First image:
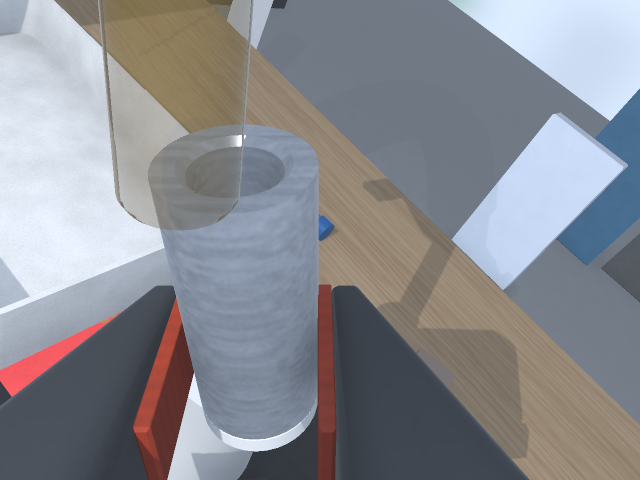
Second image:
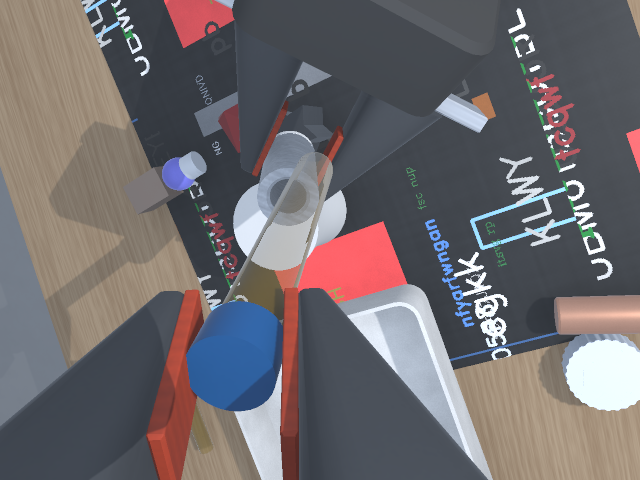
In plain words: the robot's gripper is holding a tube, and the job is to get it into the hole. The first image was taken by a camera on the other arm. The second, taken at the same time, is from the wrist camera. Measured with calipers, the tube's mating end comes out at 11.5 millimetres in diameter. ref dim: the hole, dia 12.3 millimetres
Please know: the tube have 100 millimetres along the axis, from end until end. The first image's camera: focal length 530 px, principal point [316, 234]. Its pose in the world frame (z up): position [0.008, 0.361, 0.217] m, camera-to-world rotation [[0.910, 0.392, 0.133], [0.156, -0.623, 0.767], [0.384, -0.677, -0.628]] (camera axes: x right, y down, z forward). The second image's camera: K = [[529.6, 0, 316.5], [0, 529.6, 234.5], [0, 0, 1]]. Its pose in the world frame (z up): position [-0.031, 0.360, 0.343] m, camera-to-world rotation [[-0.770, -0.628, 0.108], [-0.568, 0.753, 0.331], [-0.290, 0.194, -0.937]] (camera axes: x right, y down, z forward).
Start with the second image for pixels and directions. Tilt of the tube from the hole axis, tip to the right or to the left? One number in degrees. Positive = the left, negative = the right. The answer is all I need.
-9
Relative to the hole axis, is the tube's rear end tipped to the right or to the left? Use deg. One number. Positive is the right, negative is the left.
-9
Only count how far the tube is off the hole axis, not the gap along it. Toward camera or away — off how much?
11 mm toward the camera.
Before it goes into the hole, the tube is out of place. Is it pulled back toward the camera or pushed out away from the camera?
Pulled back
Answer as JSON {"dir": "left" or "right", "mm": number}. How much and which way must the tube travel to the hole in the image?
{"dir": "left", "mm": 9}
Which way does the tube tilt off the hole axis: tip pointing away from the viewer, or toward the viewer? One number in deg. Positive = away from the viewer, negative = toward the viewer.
0
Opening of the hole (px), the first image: [234, 163]
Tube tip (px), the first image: [179, 199]
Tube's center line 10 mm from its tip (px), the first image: [178, 100]
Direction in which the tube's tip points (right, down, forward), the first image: [-0.14, 0.80, 0.58]
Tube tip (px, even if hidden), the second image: [315, 168]
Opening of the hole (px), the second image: [288, 197]
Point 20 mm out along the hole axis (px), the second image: [287, 221]
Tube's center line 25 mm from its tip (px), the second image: [303, 196]
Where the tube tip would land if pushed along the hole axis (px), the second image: [314, 164]
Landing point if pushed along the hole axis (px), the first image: [187, 236]
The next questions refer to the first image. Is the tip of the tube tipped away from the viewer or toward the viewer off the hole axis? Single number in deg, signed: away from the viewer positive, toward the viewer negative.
-1
